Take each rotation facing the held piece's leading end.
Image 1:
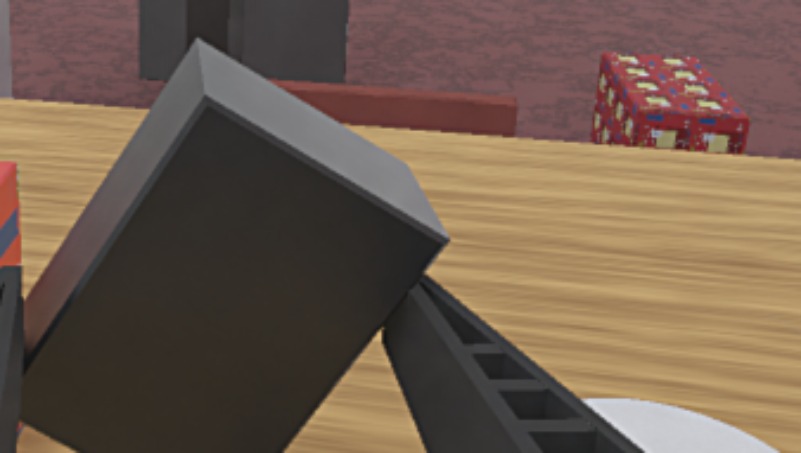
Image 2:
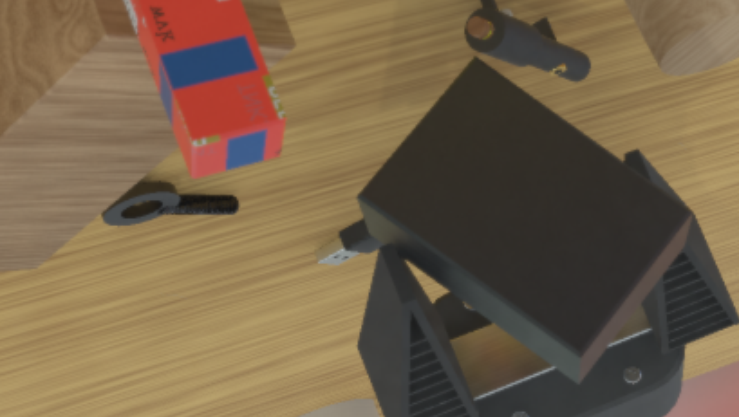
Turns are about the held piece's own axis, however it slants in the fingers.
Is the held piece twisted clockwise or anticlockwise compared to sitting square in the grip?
Anticlockwise
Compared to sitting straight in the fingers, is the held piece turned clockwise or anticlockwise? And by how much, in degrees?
32° anticlockwise
